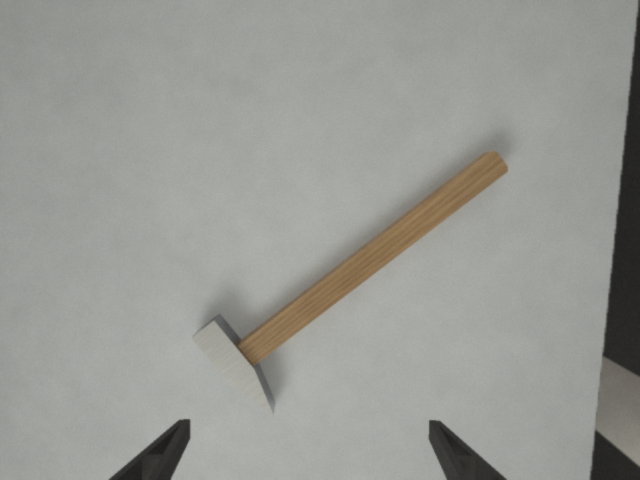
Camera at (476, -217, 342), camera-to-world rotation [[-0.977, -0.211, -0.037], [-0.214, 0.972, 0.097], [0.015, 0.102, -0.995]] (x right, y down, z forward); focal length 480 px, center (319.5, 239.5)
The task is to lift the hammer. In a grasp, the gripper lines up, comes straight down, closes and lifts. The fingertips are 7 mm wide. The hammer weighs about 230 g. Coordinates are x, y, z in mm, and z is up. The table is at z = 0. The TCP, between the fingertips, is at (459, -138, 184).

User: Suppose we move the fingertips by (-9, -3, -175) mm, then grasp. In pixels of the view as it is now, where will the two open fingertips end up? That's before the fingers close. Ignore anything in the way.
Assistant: (266, 305) and (382, 306)

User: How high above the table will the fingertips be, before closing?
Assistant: 9 mm

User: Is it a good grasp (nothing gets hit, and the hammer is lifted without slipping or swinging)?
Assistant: No
